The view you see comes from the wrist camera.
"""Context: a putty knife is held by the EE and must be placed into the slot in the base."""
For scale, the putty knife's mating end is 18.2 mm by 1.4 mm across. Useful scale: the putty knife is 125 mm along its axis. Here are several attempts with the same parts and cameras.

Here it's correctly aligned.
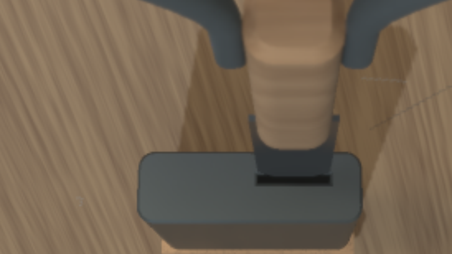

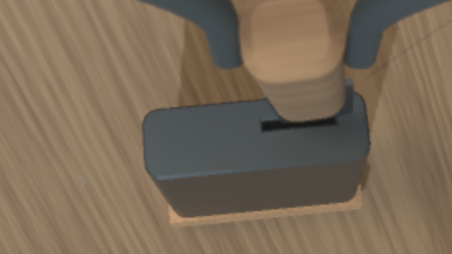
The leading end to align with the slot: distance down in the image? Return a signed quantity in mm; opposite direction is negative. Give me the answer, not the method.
+1
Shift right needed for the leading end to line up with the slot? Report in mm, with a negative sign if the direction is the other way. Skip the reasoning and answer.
-5
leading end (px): (318, 118)
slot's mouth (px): (299, 121)
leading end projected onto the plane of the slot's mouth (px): (318, 119)
